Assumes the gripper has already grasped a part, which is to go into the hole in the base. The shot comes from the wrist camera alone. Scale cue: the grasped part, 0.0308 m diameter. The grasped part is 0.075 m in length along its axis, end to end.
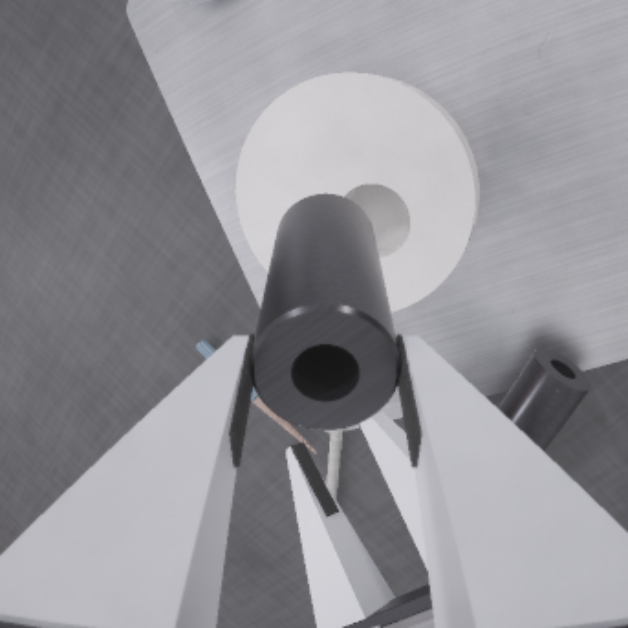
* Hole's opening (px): (373, 221)
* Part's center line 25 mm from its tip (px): (325, 272)
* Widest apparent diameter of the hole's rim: 76 px
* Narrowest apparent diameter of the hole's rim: 72 px
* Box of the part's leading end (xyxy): [276, 193, 374, 284]
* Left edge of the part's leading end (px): (276, 242)
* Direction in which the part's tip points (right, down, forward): [0.00, -0.53, 0.85]
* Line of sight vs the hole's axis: 19°
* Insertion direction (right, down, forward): [0.33, -0.40, 0.86]
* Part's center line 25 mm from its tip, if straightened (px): (295, 261)
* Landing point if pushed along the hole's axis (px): (381, 202)
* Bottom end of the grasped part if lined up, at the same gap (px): (314, 265)

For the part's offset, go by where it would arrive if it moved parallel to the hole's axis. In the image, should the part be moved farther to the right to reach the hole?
No

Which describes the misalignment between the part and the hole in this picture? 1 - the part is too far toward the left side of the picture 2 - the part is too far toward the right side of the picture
2

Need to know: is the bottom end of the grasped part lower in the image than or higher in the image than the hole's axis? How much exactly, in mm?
9 mm higher

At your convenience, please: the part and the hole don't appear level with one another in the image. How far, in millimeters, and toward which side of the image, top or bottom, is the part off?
Toward the top, 9 mm

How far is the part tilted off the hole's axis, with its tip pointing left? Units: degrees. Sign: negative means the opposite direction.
19

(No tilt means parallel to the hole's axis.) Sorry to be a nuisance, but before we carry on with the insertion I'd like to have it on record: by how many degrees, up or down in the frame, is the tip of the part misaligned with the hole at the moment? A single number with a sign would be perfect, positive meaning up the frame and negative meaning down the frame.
+7°

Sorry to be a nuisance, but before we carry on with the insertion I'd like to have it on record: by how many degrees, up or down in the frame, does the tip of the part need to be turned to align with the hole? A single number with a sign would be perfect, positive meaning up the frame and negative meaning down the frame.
-7°
